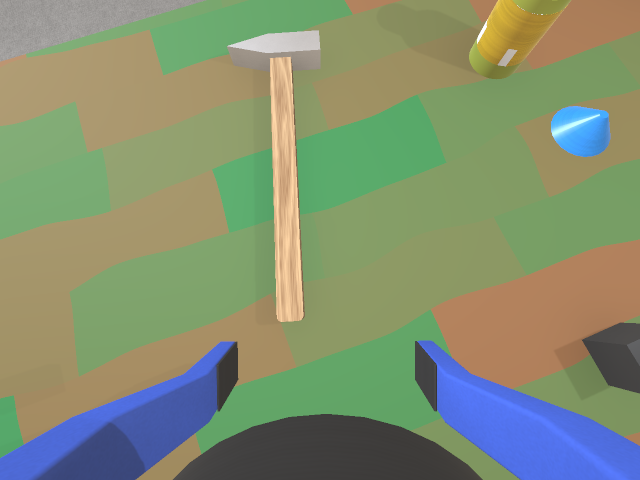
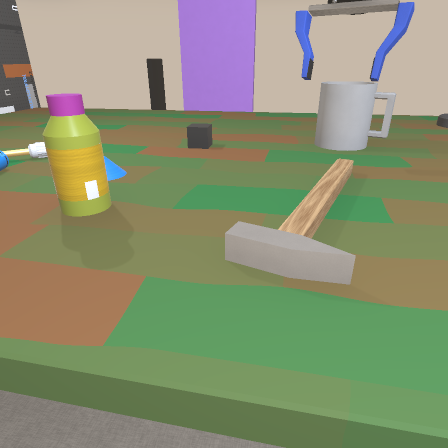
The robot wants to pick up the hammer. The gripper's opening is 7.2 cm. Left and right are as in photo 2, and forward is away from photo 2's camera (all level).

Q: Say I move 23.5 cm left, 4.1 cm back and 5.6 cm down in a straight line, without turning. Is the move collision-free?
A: Yes
